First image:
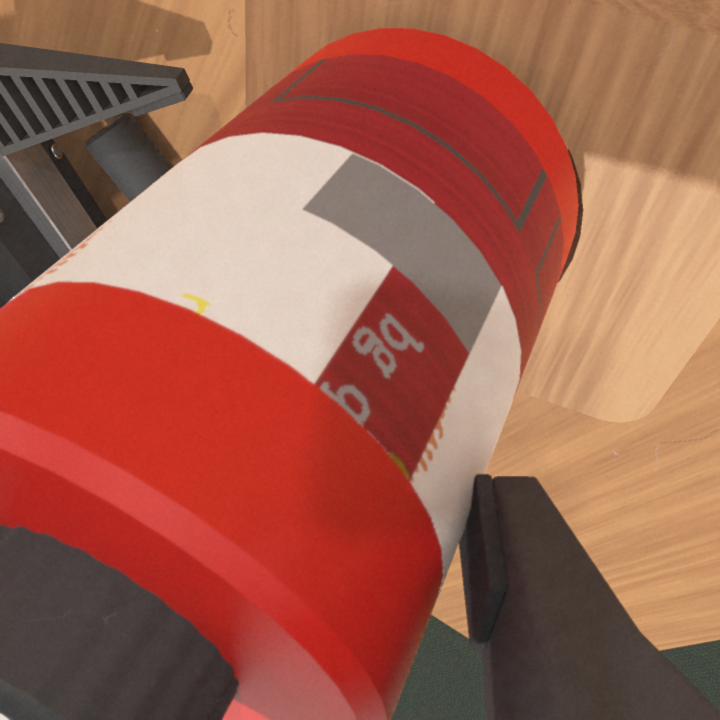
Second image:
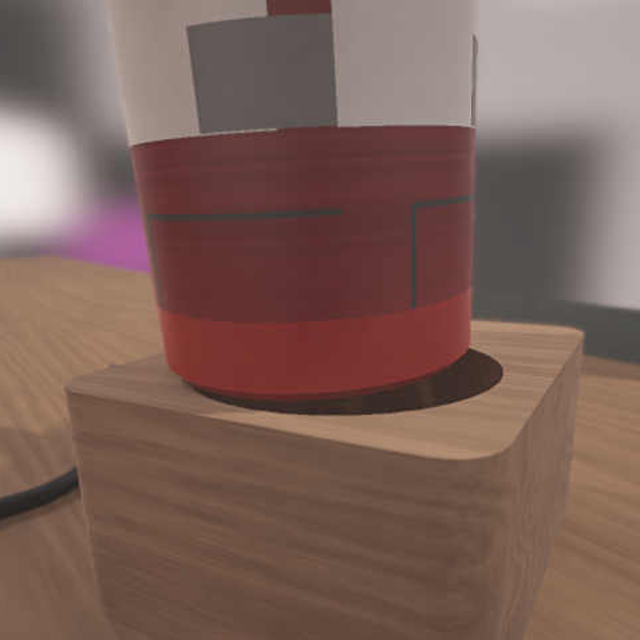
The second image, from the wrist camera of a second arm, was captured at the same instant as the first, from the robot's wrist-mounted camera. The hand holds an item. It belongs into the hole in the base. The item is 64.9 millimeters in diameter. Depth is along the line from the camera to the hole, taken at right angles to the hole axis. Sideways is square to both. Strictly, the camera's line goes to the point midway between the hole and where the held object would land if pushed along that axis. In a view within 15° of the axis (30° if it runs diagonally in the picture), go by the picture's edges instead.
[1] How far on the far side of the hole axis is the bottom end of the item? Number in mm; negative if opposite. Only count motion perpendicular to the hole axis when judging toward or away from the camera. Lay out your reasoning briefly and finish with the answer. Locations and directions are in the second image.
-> The second image: leading end at [320, 348], hole at [345, 365]
The first image: leading end at [414, 194], hole at [417, 211]
Let g be the gap along the axis, d the offset away from the second image's camera, and s the offset to the right in the second image
s ≈ -5.5 mm
In the second image it looks 3.7 mm out along the axis: 0.97 g + 0.25 d + 0.01 s = 3.7
In the first image it looks -2.0 mm across the axis (right is positive): 0.74 d + 0.67 s = -2.0
Solving: g = 3.3 mm, d = 2.3 mm
Answer: +2.3
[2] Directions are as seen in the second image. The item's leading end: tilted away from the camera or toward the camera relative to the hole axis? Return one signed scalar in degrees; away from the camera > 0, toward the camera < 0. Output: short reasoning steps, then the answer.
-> If it were straight, the item would be seen about 77° from end-on
It's seen about 73° from end-on
Its rear end leans 77 - 73 = 4° toward the camera, so its leading end points away from the camera
Answer: +4
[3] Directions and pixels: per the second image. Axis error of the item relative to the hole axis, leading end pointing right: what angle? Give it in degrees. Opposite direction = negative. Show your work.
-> Leading end at [320, 348]
50 mm back along its center line: [302, 96]
If it were straight, that would be at [312, 99]
The difference has a component of 9.5 px left
At about 5.19 px/mm, that's 9.5 / 5.19 = 1.8 mm
Its rear end leans asin(1.8 / 50) = 2° that way, so its leading end points right
Answer: +2
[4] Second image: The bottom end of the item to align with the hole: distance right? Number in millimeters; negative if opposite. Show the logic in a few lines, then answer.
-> Leading end at [320, 348], hole at [345, 365]
Gap along the axis ≈ 3.3 mm
Pushed straight in, it lands at [320, 363]
Its miss has a component of 24.9 px left
Scale that way ≈ 4.55 px/mm
Offset = 24.9 / 4.55 = 5.5 mm
Answer: +5.5
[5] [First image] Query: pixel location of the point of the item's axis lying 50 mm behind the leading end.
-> [298, 356]
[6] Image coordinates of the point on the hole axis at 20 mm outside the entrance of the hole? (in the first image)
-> [387, 267]
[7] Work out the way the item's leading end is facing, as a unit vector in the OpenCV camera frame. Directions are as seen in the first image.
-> [0.41, -0.65, 0.64]
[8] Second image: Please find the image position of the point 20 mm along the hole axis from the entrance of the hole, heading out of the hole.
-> [343, 272]
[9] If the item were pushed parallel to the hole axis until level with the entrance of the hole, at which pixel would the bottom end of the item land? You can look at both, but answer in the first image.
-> [418, 186]
